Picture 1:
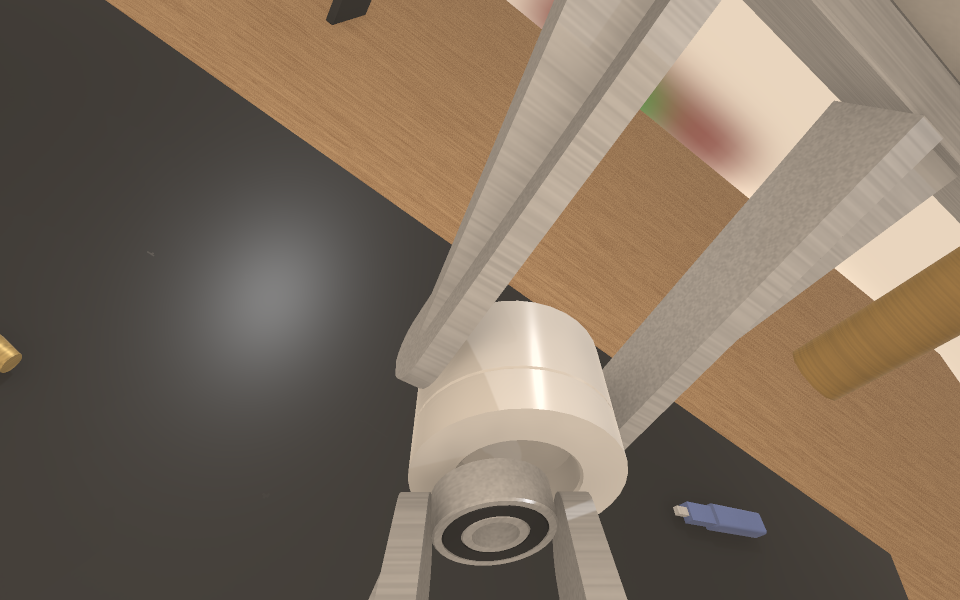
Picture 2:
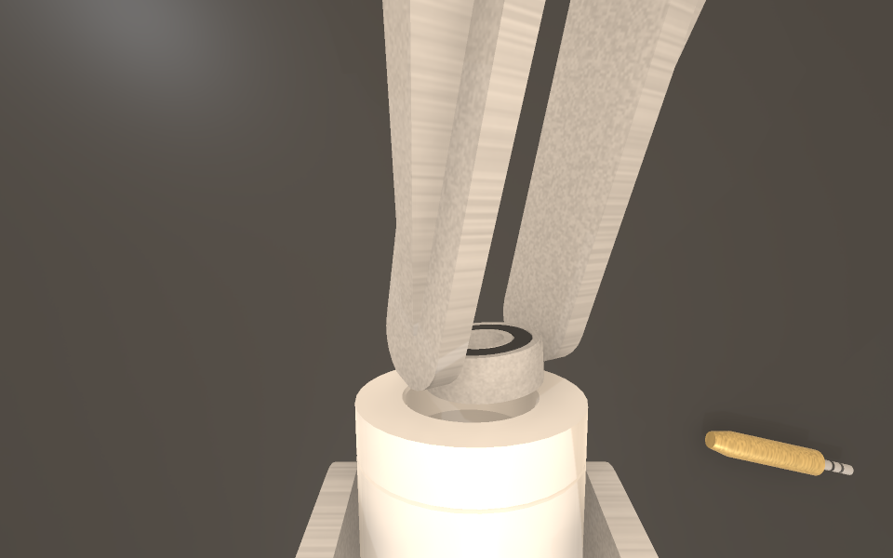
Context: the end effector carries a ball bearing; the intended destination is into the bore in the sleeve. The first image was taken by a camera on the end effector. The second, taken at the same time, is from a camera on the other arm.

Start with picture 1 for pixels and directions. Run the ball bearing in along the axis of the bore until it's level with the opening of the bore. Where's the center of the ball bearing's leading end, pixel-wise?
(490, 488)

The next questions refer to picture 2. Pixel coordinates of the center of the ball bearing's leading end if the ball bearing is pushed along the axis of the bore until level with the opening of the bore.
(484, 384)

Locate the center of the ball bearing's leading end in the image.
(484, 378)

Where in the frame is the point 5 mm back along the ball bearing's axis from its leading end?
(481, 347)

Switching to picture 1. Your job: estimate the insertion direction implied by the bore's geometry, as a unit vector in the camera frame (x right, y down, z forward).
[-0.01, -0.61, 0.79]

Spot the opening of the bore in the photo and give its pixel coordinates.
(517, 481)

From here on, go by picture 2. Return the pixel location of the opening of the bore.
(470, 393)

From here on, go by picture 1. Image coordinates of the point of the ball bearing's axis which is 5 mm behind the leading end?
(494, 525)

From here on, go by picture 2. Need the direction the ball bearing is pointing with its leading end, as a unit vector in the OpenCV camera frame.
[0.08, 0.98, 0.18]

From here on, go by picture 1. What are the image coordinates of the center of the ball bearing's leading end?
(490, 494)

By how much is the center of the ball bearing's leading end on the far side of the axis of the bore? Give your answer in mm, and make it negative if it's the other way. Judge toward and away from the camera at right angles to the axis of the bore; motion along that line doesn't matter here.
+2

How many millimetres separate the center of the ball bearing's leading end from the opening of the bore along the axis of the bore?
1 mm

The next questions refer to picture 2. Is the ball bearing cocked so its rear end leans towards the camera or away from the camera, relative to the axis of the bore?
towards

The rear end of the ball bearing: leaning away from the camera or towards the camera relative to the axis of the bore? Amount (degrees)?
towards, 3 deg
